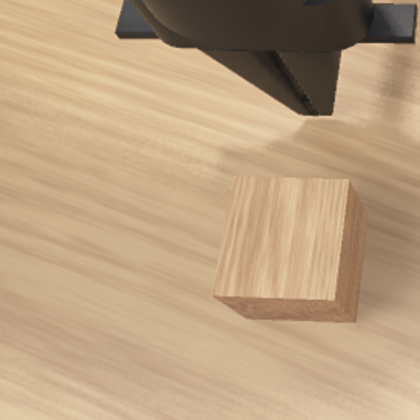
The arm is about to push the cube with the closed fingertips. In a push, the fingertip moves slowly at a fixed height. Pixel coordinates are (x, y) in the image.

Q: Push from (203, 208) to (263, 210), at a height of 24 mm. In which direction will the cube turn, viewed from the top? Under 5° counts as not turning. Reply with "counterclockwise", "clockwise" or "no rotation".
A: clockwise
